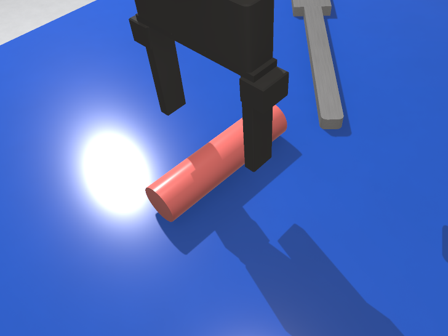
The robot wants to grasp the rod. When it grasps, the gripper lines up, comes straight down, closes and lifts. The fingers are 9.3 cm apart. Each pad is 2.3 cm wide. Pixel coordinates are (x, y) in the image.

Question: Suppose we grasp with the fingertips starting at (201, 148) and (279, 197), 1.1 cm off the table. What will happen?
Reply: It's held firmly, and lifts cleanly.
